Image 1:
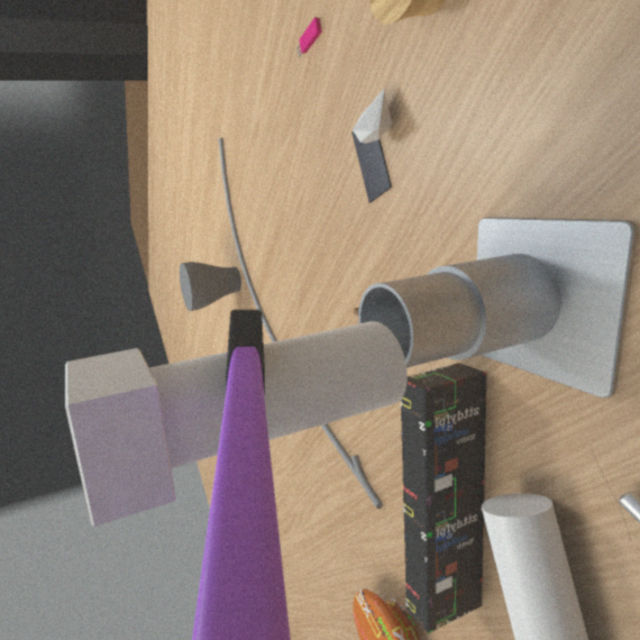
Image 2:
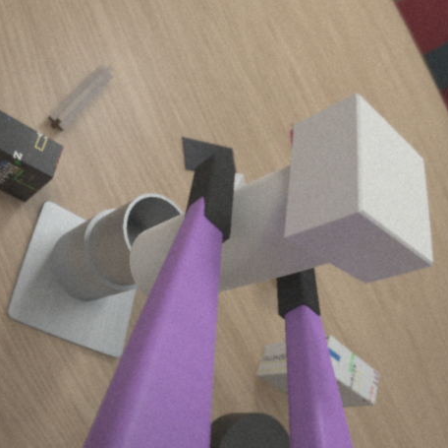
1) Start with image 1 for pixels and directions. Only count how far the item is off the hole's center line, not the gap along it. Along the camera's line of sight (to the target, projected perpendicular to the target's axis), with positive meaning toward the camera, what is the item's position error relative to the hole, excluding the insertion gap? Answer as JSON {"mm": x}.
{"mm": 14.7}

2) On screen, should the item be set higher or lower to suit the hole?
higher

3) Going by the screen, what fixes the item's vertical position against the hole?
Bring it higher

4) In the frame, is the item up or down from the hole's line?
It's down from the line in the frame.
